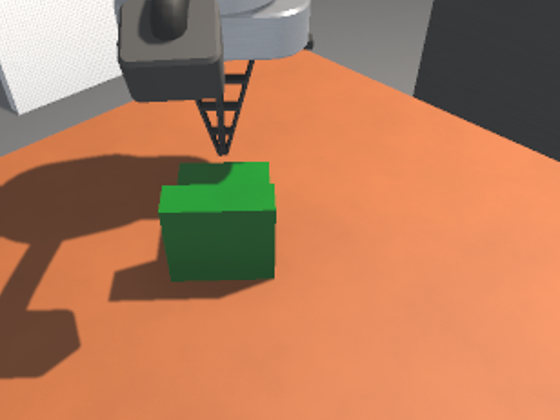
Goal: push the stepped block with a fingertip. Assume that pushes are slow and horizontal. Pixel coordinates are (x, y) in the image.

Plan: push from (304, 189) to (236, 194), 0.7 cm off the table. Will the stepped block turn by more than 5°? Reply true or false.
true
